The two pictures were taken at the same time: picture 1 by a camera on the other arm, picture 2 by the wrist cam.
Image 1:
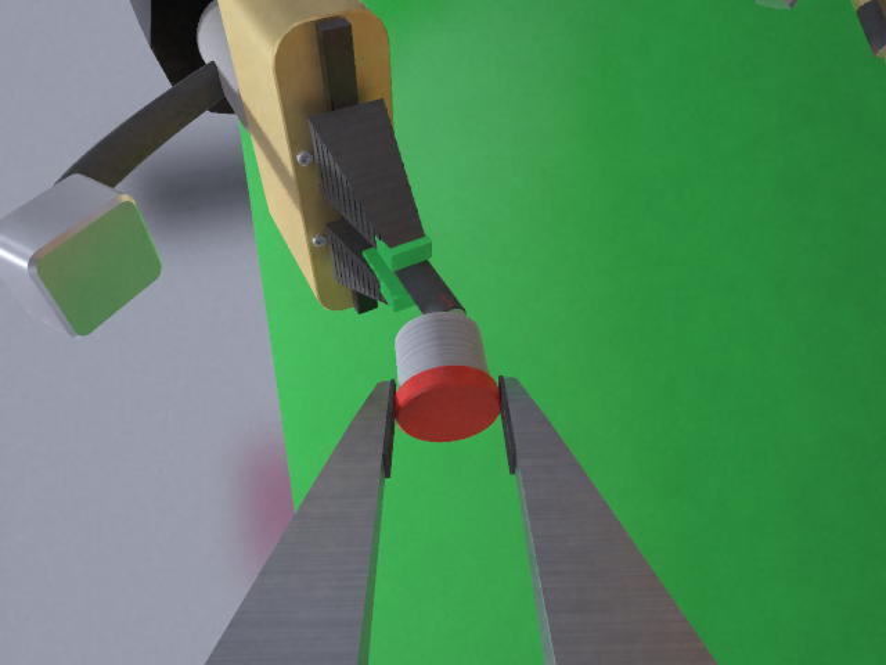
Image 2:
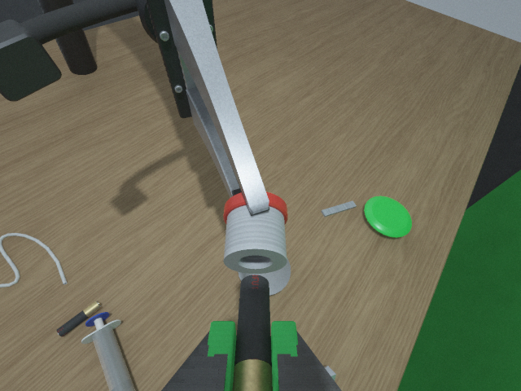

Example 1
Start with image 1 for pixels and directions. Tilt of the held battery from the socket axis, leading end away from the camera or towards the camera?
away
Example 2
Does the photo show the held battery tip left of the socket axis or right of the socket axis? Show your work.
Leading end at (450, 321), socket at (438, 340)
Gap along the axis ≈ 6.4 mm
Pushed straight in, it lands at (453, 339)
Its miss has a component of 15.3 px right
Scale that way ≈ 3.68 px/mm
Offset = 15.3 / 3.68 = 4.2 mm
So: right
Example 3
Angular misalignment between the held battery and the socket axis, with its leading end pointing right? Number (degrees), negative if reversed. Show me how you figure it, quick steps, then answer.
Leading end at (450, 321)
20 mm back along its center line: (418, 276)
If it were straight, that would be at (442, 271)
The difference has a component of 24.2 px left
At about 3.36 px/mm, that's 24.2 / 3.36 = 7.2 mm
Its back end leans asin(7.2 / 20) = 21° that way, so its leading end points right
So: 21
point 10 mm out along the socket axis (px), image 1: (434, 313)
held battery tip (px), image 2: (254, 283)
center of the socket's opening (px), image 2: (255, 262)
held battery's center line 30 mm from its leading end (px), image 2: (252, 373)
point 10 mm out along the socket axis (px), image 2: (255, 289)
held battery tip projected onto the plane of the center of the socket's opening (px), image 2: (255, 266)
